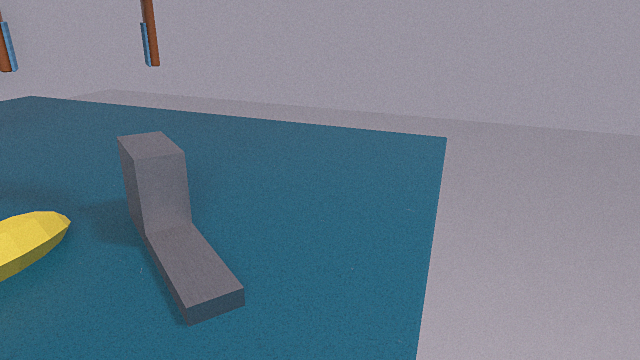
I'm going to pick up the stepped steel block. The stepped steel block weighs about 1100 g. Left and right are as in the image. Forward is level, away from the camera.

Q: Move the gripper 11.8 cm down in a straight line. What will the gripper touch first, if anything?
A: The stepped steel block
